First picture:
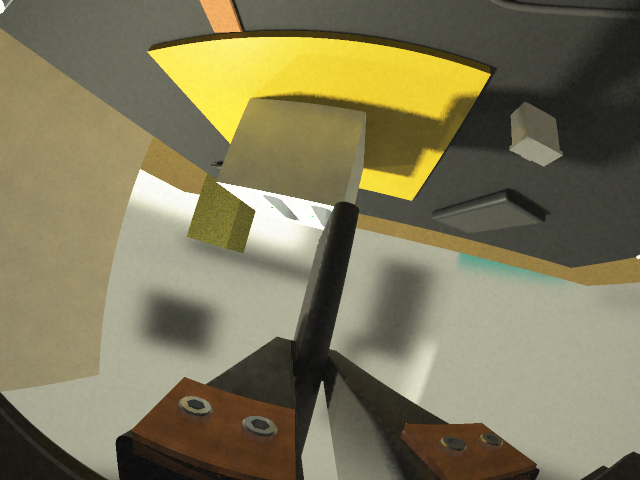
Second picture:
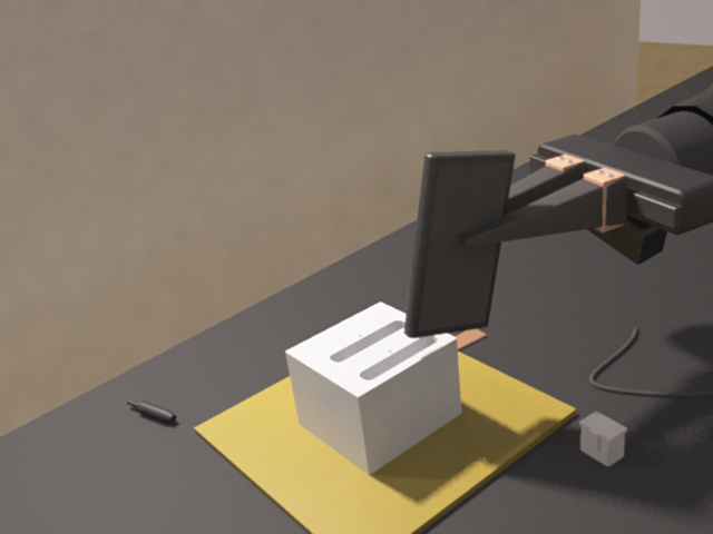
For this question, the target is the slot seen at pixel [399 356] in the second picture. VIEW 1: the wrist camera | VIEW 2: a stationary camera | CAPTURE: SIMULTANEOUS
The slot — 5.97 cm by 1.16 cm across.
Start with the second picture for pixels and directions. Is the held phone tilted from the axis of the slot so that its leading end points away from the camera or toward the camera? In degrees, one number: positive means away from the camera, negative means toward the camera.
-6

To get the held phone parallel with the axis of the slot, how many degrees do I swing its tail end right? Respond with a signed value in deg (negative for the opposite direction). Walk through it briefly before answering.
Leading end at x=446, y=330
50 mm back along its center line: x=457, y=253
If it were straight, that would be at x=441, y=257
The difference has a component of 17.0 px right
At about 1.72 px/mm, that's 17.0 / 1.72 = 9.9 mm
Its tail end leans asin(9.9 / 50) = 11° that way, so its leading end points left
=> -11

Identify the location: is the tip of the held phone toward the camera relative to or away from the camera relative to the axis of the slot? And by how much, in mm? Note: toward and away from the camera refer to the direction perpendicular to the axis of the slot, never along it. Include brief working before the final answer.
The second picture: leading end at x=446, y=330, slot at x=399, y=356
The first picture: leading end at x=335, y=226, slot at x=326, y=219
Let g be the gap along the axis, d the offset away from the second picture's camera, and s the offset to the right in the second picture
s ≈ 29.7 mm
In the second picture it looks 13.1 mm out along the axis: 0.84 g + 0.55 d - 0.02 s = 13.1
In the first picture it looks 5.6 mm across the axis (right is positive): -0.85 d + 0.53 s = 5.6
Solving: g = 8.5 mm, d = 11.9 mm
=> Away, 11.9 mm

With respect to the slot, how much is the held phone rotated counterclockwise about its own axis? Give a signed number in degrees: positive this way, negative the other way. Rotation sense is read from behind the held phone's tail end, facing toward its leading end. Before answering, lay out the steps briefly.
Across its leading end, its midline runs from x=406, y=336 to x=484, y=324
Matched to the slot, that would run from x=413, y=340 to x=477, y=320
So it's rolled about 13° clockwise
=> -13
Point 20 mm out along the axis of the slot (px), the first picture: x=318, y=250
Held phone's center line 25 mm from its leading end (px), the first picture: x=324, y=274
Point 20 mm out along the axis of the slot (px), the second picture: x=396, y=328
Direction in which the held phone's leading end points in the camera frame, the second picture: [-0.09, 0.93, 0.35]
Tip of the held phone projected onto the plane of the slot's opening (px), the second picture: x=447, y=341
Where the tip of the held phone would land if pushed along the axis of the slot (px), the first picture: x=339, y=211
